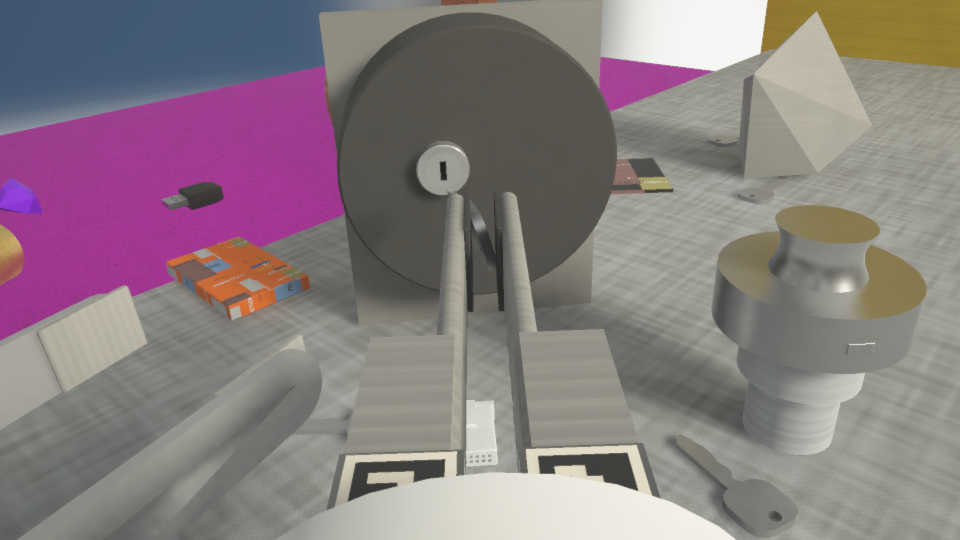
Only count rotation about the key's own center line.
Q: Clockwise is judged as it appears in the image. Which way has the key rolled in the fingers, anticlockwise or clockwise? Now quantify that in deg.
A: 14.5° anticlockwise
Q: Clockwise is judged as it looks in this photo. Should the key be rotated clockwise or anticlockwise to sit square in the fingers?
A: Clockwise
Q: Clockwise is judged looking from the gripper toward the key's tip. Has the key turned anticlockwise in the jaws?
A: Yes
